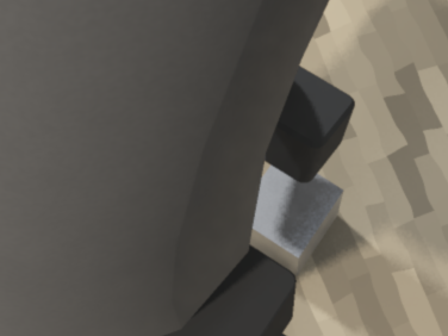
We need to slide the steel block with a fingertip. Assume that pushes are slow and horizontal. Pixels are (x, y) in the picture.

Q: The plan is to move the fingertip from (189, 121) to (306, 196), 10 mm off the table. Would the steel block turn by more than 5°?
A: Yes.
